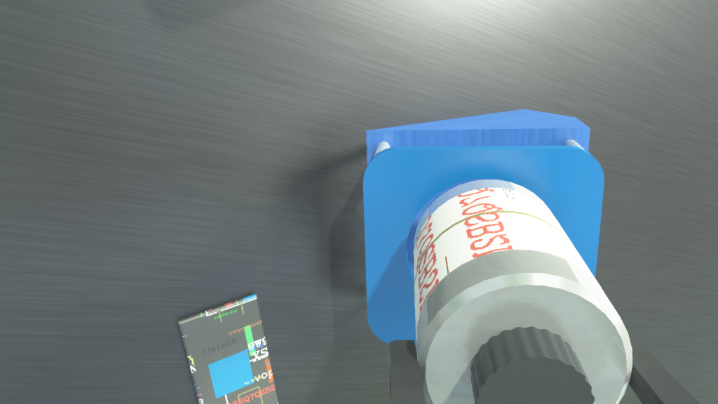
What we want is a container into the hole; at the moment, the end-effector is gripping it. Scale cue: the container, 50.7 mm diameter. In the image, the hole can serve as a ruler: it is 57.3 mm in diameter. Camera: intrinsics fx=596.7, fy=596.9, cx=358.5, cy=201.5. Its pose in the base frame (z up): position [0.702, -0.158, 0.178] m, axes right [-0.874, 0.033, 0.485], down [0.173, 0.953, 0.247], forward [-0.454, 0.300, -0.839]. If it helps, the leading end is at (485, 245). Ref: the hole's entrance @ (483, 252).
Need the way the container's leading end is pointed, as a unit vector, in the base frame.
[-0.55, -0.03, -0.84]
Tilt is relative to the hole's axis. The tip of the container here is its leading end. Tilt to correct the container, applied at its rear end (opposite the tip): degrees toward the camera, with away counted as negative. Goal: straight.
2°
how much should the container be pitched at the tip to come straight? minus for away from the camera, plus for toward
-2°
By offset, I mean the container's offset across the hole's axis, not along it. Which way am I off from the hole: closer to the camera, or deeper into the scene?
Closer to the camera.
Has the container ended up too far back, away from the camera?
No
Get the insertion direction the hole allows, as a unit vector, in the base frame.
[-0.58, 0.00, -0.81]
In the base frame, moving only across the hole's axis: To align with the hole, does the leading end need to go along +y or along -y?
+y
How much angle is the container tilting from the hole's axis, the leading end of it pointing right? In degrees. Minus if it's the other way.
-2
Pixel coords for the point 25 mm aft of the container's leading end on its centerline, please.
(495, 278)
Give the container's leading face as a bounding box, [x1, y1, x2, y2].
[419, 183, 552, 304]
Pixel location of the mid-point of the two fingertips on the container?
(512, 346)
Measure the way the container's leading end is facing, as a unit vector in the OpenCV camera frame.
[0.07, -0.33, 0.94]
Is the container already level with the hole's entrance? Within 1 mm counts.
No
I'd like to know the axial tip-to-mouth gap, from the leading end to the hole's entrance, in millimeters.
8.5
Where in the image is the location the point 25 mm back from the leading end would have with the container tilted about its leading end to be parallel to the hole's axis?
(492, 275)
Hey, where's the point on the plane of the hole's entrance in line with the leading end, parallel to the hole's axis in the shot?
(483, 237)
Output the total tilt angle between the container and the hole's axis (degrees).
3
